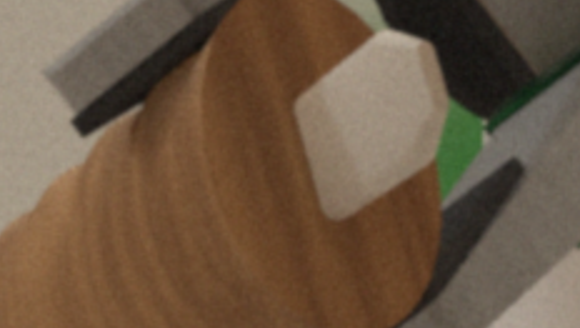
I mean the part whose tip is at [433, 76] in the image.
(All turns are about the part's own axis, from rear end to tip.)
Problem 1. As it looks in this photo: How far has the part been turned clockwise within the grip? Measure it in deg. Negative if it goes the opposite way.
+25
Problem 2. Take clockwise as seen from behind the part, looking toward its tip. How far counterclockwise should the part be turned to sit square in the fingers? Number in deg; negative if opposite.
-25
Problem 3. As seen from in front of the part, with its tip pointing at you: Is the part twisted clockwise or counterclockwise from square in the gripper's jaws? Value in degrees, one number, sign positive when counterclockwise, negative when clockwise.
-25
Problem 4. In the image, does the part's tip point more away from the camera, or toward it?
toward
